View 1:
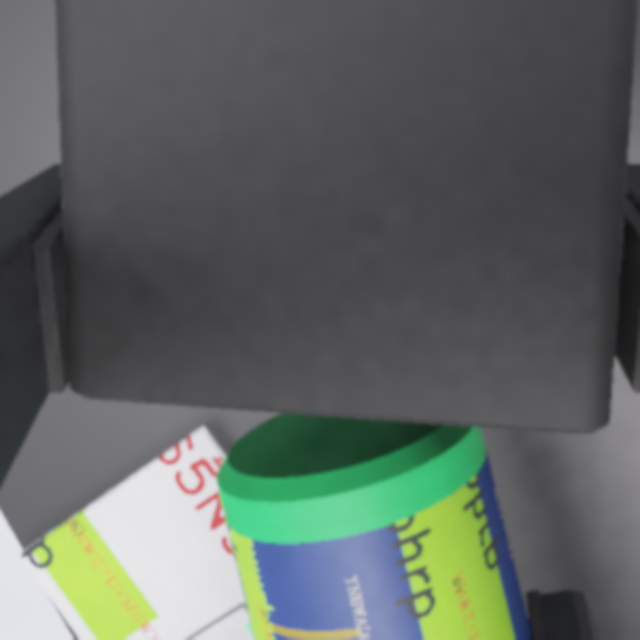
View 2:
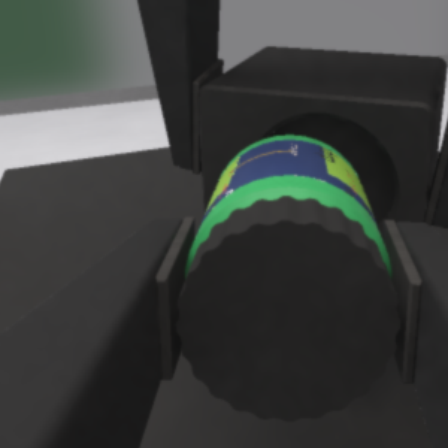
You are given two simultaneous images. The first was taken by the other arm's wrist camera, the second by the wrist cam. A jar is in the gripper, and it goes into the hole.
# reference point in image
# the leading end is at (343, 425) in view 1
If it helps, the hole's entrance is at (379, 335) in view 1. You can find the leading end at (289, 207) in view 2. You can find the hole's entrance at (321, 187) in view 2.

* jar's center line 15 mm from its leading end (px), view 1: (369, 533)
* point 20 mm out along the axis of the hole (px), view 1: (376, 475)
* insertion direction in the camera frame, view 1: [0.02, -0.99, -0.16]
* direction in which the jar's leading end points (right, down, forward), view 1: [-0.24, -0.97, 0.00]
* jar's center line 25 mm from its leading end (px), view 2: (288, 245)
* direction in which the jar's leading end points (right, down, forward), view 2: [0.01, -0.29, 0.96]
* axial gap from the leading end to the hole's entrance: 13.2 mm
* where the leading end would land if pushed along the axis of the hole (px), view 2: (303, 186)
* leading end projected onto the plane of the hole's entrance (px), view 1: (344, 332)
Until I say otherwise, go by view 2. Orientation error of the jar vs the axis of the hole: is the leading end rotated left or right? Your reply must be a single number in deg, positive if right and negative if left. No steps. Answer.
-16
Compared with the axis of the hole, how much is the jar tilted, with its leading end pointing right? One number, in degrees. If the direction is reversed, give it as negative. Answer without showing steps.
-16
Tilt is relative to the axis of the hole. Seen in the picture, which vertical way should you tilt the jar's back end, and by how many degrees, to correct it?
Down, 7°
